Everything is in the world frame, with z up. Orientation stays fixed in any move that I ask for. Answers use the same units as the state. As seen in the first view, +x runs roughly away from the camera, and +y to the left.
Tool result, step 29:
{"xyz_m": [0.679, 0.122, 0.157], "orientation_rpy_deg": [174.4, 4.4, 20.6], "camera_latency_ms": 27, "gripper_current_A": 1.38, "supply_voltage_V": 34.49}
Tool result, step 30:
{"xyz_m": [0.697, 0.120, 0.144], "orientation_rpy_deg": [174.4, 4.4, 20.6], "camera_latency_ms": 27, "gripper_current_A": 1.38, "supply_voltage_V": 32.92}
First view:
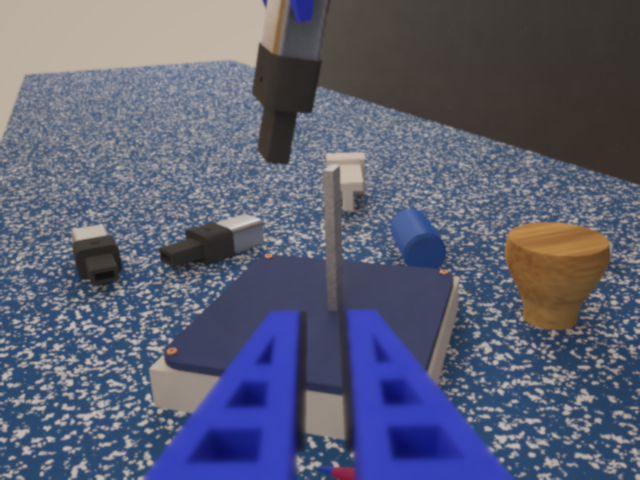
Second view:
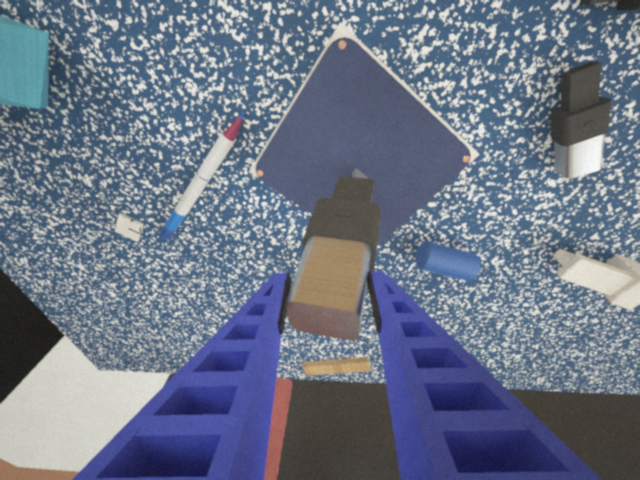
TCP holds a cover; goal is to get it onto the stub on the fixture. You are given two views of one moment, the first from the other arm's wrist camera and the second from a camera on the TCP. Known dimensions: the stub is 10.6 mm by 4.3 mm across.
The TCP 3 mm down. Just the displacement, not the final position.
[0.000, 0.000, -0.003]
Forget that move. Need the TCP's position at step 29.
[0.679, 0.122, 0.157]
